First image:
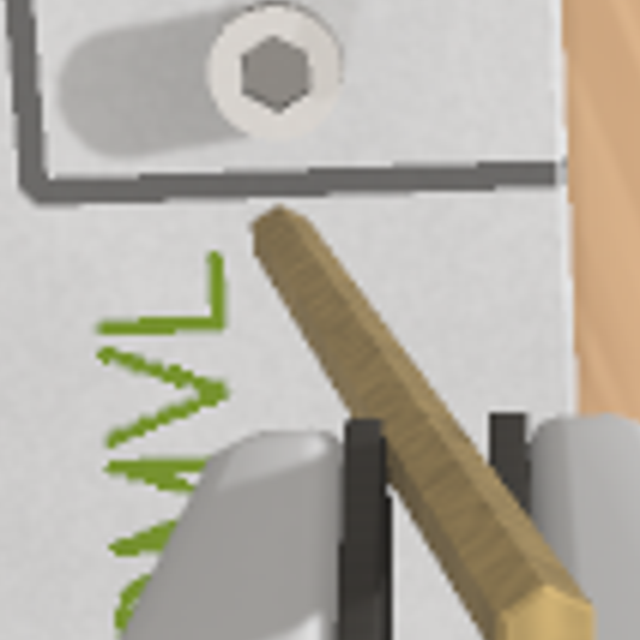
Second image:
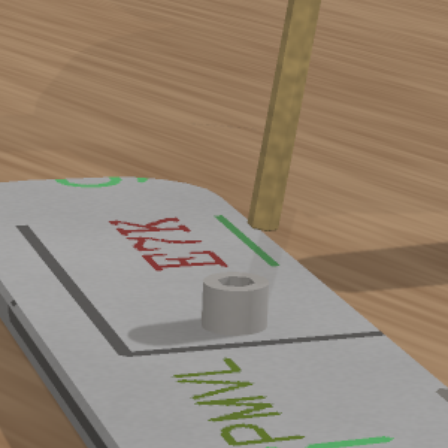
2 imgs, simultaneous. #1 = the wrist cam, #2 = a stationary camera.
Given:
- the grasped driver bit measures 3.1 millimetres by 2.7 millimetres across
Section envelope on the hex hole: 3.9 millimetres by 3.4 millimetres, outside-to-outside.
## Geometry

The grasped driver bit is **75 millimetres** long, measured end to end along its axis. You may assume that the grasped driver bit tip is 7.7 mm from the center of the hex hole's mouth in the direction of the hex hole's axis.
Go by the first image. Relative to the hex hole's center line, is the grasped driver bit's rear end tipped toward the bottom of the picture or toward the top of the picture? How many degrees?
Down, 1.0 degrees
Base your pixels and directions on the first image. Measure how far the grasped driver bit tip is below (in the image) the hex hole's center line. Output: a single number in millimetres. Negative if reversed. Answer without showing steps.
7
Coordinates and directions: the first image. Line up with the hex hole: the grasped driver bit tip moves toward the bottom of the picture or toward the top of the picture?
Up
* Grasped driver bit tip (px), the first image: [280, 235]
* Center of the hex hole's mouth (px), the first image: [275, 73]
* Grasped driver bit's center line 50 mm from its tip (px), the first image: [422, 449]
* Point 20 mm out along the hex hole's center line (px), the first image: [257, 114]
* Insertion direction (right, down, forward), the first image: [-0.10, -0.25, 0.96]
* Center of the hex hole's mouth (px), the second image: [236, 281]
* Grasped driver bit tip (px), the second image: [262, 227]
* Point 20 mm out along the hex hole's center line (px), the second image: [244, 91]
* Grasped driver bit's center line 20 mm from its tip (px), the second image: [299, 31]
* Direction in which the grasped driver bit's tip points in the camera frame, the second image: [-0.21, 0.96, 0.17]
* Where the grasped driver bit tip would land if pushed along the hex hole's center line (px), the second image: [259, 301]
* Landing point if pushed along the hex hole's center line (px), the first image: [285, 214]
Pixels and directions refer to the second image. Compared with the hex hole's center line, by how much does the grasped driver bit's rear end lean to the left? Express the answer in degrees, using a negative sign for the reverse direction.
-7.7
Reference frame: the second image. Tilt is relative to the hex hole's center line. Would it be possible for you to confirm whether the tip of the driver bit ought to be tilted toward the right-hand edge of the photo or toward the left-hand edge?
It ought to be tilted toward the right-hand edge.
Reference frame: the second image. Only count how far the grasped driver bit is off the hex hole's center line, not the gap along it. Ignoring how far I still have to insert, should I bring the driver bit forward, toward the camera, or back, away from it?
I should bring it back.
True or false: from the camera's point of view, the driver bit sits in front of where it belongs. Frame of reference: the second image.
True
